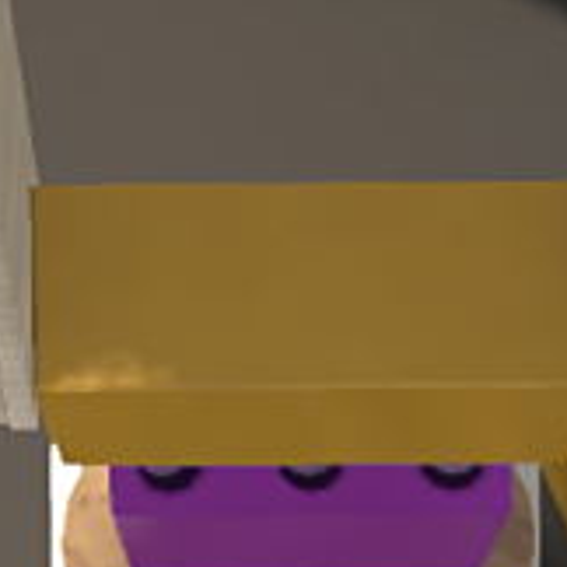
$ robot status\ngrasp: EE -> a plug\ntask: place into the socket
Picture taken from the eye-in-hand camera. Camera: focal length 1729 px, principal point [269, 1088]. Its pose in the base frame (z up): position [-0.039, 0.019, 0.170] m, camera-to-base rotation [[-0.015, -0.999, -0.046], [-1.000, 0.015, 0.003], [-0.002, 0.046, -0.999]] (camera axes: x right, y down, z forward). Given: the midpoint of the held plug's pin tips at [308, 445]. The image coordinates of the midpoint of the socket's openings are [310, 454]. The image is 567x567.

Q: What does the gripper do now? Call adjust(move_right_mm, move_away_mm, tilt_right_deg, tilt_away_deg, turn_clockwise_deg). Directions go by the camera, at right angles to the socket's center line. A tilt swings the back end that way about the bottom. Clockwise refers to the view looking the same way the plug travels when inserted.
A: adjust(0.3, 0.3, 0, 0, 0)
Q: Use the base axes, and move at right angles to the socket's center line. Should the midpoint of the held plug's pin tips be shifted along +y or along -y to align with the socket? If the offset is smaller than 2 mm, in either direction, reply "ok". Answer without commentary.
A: ok
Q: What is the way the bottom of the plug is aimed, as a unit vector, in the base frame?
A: [0.00, 0.00, -1.00]
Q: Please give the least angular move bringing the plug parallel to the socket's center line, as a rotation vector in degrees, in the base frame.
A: [0, 0, 0]
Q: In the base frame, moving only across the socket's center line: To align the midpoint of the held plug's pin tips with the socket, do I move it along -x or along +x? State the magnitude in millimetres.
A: +x, 0.3 mm
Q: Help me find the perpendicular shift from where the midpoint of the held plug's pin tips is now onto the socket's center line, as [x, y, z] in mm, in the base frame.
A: [0.3, -0.3, 0.0]
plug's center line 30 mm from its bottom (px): [318, 295]
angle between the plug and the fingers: 22 deg
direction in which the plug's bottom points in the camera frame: [0.00, -0.05, 1.00]
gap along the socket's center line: 3.4 mm
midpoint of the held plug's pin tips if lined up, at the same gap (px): [311, 441]
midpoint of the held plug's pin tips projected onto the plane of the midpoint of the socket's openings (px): [307, 458]
